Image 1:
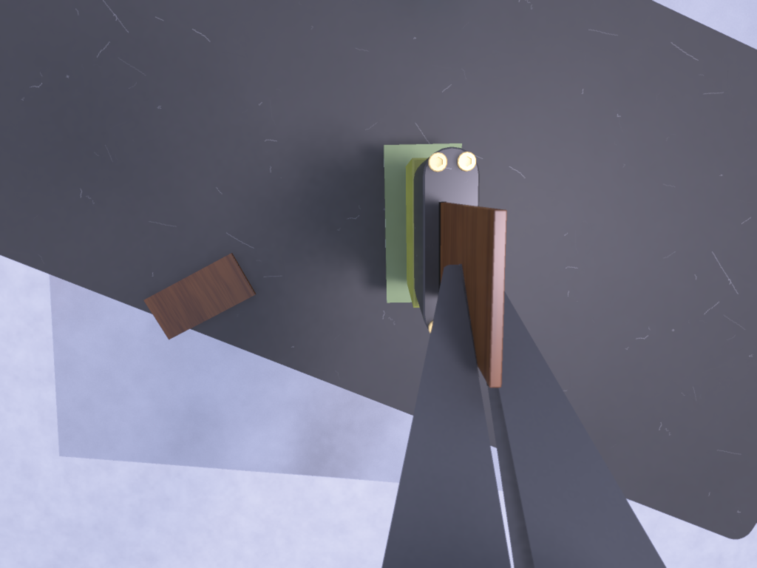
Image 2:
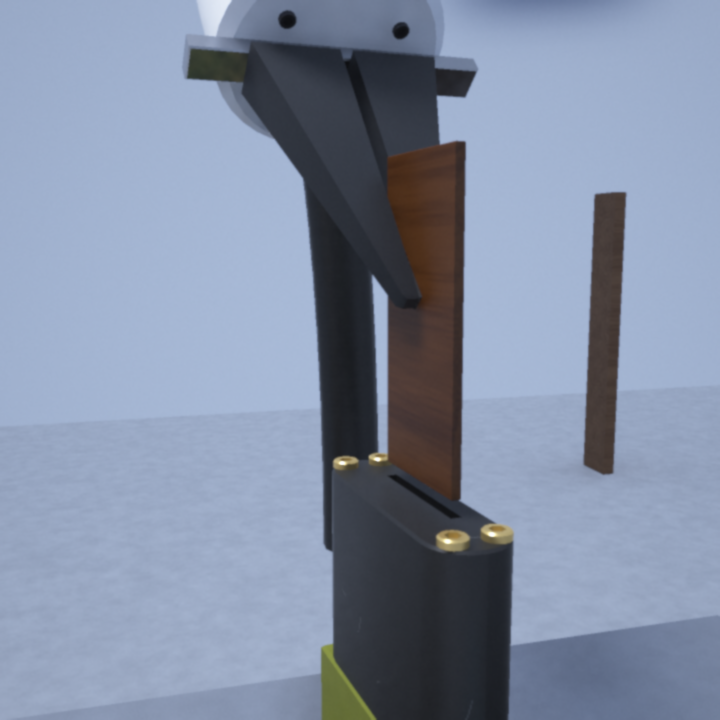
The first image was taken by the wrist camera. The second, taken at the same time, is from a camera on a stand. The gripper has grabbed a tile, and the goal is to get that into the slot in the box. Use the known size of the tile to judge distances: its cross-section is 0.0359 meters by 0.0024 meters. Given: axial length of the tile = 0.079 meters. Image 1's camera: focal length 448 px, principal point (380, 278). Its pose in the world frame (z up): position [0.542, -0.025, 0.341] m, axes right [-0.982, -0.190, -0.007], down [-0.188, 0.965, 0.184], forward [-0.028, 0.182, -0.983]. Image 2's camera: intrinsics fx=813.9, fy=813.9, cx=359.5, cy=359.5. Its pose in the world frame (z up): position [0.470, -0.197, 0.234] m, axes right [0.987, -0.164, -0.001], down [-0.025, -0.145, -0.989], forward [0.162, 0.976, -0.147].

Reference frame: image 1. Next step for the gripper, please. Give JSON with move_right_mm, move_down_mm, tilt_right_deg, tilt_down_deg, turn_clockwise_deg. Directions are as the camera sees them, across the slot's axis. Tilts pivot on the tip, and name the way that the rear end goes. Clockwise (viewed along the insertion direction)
{"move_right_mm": 0.0, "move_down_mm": 0.0, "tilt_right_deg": 0, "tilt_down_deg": 0, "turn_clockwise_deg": 0}
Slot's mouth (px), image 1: (442, 250)
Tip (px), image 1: (443, 251)
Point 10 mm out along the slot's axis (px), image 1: (446, 253)
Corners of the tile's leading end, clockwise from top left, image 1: (440, 202), (447, 202), (446, 299), (440, 299)
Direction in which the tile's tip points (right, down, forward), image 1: [0.00, -0.19, 0.98]
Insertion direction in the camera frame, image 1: [0.01, -0.18, 0.98]
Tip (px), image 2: (421, 479)
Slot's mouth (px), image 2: (421, 494)
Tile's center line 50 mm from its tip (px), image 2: (422, 274)
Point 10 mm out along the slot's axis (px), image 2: (421, 455)
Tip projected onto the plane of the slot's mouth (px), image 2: (421, 494)
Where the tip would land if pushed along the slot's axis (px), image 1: (442, 250)
